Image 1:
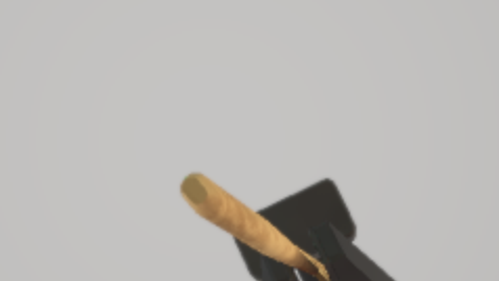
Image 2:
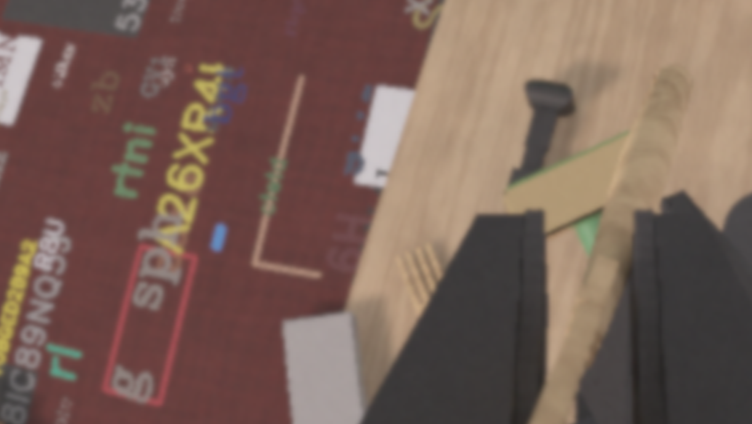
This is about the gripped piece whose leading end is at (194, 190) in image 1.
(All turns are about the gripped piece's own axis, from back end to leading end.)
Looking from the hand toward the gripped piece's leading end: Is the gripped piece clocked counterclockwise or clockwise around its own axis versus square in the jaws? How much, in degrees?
clockwise, 16 degrees

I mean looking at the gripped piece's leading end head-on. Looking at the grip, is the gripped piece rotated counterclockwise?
yes

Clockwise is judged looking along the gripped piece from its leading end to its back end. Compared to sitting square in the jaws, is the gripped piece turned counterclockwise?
yes
